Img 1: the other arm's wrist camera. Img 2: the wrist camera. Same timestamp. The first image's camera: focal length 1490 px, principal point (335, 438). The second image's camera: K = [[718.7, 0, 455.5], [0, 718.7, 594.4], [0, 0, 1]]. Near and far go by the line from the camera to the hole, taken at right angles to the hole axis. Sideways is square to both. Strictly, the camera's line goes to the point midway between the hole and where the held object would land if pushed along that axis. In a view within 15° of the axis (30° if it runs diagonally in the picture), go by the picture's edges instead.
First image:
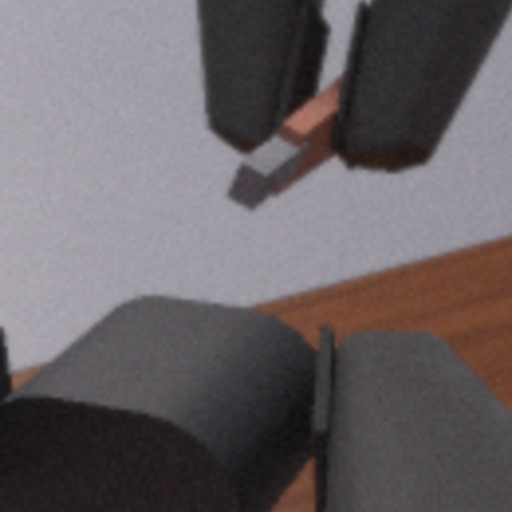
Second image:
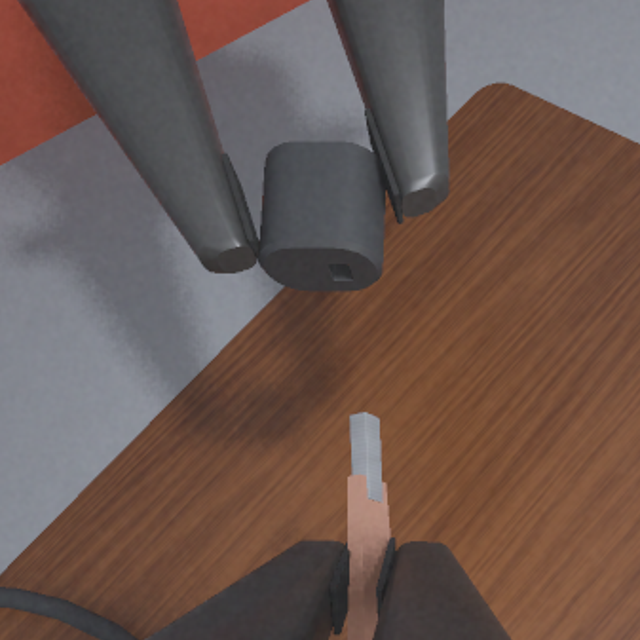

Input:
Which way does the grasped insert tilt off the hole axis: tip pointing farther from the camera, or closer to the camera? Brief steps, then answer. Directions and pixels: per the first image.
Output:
Tip at (246, 186)
20 mm back along its center line: (318, 130)
If it were straight, that would be at (332, 115)
The difference has a component of 19.8 px farther from the camera
At about 9.59 px/mm, that's 19.8 / 9.59 = 2.1 mm
Its rear end leans asin(2.1 / 20) = 6° that way, so its tip points closer to the camera
=> closer
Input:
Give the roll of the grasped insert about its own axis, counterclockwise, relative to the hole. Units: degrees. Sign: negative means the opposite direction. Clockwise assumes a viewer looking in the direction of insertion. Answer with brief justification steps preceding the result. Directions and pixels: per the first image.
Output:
Across its tip, its midline runs from (232, 178) to (259, 194)
Matched to the hole, that would run from (231, 185) to (261, 187)
So it's rolled about 25° counterclockwise
=> 25
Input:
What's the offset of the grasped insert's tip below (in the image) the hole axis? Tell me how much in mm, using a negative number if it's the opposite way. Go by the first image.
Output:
-7.3
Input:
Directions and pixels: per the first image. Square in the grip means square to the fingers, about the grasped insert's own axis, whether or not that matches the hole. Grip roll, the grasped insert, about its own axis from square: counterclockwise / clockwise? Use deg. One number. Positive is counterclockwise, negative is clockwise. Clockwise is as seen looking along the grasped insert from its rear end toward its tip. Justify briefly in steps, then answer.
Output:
Across its tip, its midline runs from (232, 178) to (259, 194)
Square in the fingers, that would run from (231, 185) to (261, 187)
So it's rolled about 25° counterclockwise
=> 25
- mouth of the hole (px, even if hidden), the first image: (179, 378)
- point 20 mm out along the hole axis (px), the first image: (287, 271)
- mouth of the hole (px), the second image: (340, 272)
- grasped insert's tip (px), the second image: (364, 416)
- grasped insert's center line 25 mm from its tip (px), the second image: (372, 601)
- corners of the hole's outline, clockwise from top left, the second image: (328, 264), (348, 264), (352, 280), (333, 280)
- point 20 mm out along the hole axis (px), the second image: (334, 401)
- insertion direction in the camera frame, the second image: [0.02, -0.99, 0.15]
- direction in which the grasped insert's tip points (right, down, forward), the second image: [-0.05, -1.00, 0.07]
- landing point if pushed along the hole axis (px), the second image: (371, 251)
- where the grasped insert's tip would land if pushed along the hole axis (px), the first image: (105, 302)
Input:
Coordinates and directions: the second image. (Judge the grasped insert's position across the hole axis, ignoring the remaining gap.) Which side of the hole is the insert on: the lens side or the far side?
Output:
the lens side
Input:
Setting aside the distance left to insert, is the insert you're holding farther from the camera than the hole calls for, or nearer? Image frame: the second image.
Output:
Nearer
